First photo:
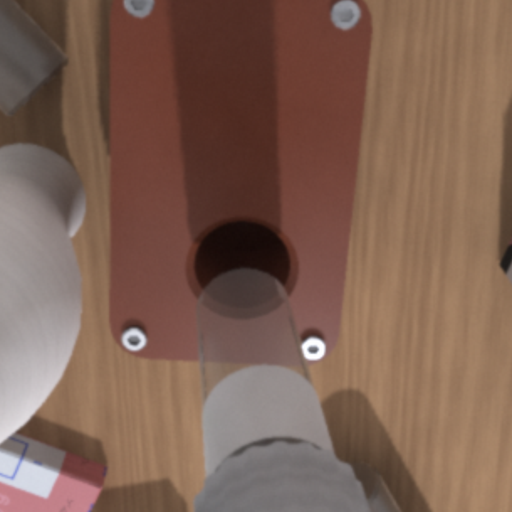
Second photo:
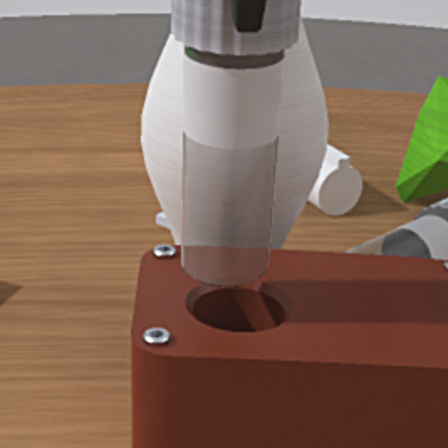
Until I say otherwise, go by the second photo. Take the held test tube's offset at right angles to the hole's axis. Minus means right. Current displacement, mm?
3.6 mm
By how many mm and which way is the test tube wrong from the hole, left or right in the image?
3.6 mm left
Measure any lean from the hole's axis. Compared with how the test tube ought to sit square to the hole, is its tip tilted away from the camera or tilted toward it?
Away from the camera
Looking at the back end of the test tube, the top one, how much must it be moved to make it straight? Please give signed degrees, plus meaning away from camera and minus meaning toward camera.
+6°
